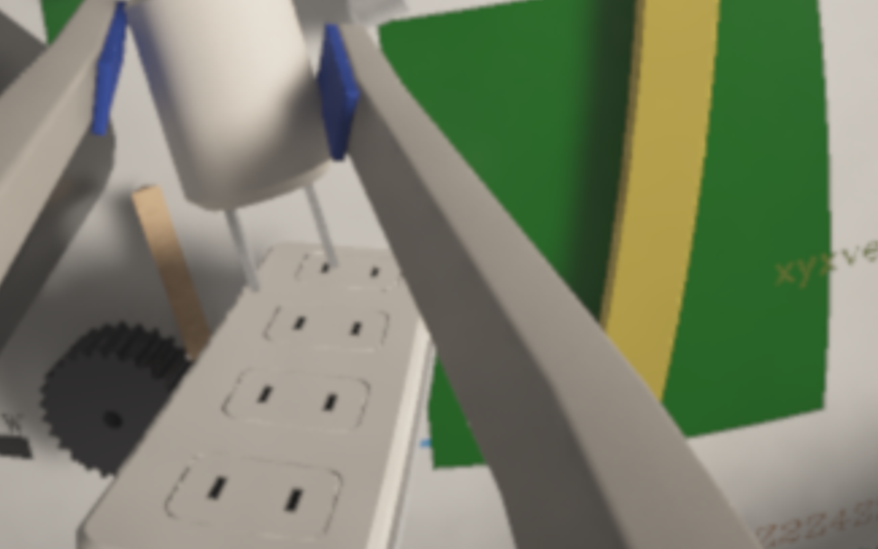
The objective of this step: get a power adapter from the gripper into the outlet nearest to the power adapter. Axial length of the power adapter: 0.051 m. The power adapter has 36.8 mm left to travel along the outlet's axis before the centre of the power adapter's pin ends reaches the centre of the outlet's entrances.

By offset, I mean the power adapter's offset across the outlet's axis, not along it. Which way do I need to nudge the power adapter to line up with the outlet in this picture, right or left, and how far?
Left, 5 mm

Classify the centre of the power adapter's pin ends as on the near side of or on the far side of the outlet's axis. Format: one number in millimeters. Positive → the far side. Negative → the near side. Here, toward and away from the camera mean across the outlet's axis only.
10

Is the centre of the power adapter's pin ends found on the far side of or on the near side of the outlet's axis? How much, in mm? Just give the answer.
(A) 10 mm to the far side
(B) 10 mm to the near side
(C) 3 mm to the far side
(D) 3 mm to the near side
A

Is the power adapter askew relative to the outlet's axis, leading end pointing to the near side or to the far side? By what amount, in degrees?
7° to the near side

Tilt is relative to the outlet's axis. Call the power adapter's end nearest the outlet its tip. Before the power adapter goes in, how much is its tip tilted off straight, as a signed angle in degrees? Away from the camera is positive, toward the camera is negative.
-7°

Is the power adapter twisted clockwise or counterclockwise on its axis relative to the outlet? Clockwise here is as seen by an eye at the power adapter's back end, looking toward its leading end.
counterclockwise

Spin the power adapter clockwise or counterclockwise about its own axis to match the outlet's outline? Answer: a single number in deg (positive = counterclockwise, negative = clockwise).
-15

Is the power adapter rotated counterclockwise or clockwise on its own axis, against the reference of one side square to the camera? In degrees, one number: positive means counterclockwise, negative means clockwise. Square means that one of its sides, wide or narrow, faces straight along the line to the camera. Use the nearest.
-3

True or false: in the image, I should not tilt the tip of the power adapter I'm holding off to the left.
False

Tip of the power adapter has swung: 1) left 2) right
2

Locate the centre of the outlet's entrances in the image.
(255, 494)

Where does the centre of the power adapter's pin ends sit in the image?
(295, 275)

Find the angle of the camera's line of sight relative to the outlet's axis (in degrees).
52

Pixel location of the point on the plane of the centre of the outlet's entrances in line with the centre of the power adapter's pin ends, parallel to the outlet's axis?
(285, 460)
